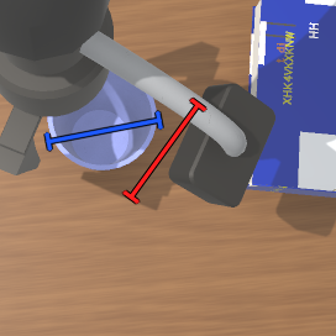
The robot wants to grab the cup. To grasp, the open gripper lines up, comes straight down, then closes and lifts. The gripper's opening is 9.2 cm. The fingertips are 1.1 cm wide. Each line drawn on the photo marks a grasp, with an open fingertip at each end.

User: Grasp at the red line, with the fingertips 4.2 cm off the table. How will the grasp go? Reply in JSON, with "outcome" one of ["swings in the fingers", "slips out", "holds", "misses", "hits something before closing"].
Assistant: {"outcome": "misses"}
